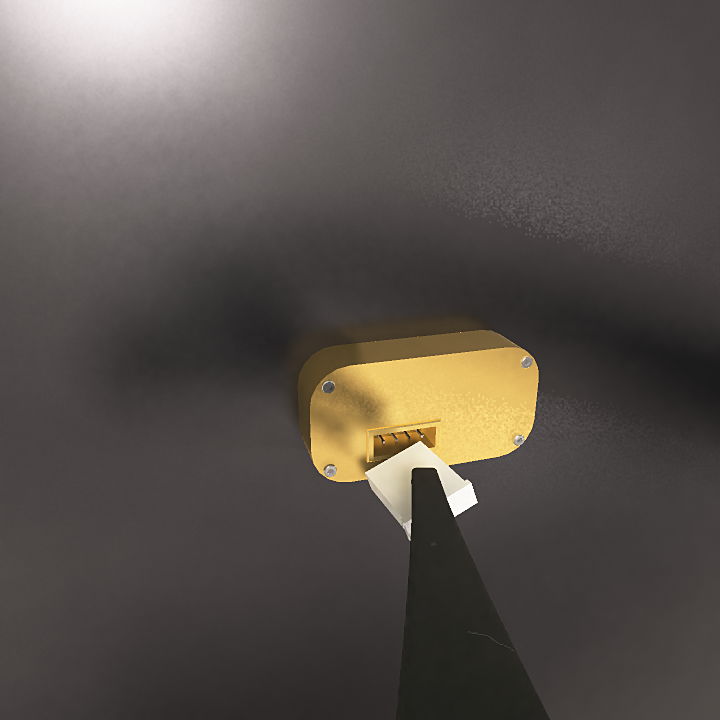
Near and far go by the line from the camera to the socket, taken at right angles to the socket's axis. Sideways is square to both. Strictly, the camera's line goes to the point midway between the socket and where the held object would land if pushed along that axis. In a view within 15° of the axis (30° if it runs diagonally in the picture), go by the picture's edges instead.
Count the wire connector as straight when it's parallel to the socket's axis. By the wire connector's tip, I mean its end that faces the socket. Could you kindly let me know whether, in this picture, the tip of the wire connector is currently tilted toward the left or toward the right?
The tip is tilted toward the left.
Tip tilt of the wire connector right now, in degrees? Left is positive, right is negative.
+6°
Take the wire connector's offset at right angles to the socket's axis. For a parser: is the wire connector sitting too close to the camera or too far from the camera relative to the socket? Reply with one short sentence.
It is too far from the camera.
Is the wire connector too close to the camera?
No.
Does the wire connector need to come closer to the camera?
Yes.
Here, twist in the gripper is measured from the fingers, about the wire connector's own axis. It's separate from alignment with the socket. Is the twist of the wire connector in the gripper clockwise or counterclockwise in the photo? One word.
counterclockwise
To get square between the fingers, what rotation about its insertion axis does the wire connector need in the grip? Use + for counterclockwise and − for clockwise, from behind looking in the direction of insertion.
-20°
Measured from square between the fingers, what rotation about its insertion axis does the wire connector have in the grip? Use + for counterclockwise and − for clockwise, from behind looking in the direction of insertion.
20°
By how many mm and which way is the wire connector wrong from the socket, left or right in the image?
6.4 mm left
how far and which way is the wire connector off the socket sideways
6.4 mm left
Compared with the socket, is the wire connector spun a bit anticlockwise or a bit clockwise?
anticlockwise
